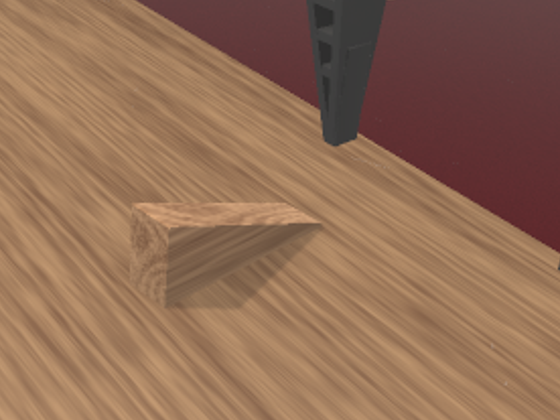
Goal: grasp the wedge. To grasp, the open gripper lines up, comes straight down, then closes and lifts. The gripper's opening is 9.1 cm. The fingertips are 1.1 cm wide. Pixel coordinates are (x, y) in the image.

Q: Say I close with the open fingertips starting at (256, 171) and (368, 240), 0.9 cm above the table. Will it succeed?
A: No
